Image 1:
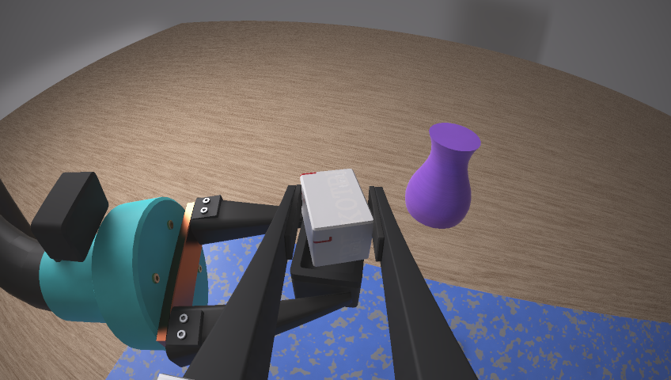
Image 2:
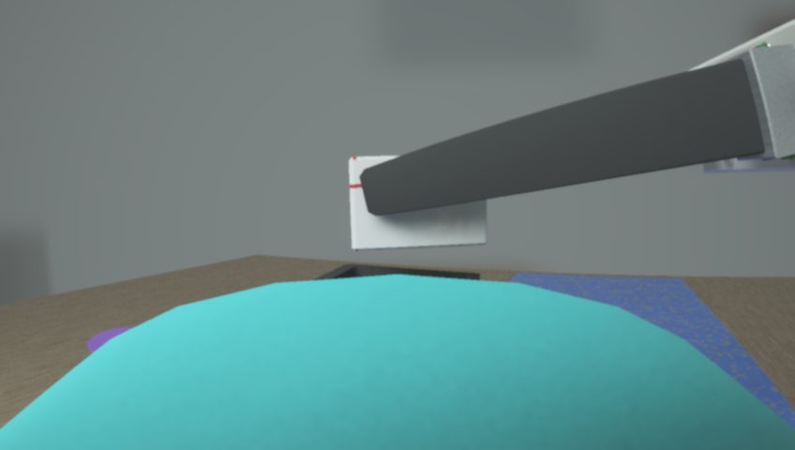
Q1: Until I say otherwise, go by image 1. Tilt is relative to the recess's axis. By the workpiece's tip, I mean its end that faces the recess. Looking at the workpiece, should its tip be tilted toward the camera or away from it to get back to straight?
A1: away

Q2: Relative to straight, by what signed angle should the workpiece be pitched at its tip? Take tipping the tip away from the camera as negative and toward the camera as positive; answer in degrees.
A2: -4°

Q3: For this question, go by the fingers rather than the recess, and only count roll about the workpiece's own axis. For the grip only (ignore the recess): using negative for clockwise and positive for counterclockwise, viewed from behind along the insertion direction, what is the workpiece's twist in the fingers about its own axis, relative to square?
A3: 13°

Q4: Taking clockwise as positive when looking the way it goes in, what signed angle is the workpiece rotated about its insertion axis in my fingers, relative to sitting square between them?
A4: -13°

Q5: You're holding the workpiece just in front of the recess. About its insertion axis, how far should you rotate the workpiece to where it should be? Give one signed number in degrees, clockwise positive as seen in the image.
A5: +20°

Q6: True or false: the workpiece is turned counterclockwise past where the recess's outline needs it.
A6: True

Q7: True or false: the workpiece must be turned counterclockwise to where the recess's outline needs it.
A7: False

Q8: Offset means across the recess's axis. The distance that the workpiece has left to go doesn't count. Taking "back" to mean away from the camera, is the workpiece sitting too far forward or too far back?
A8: too far forward

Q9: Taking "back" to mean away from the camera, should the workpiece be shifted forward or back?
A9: back

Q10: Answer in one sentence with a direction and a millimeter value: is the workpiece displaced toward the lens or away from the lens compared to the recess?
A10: It is displaced 4 mm toward the lens.
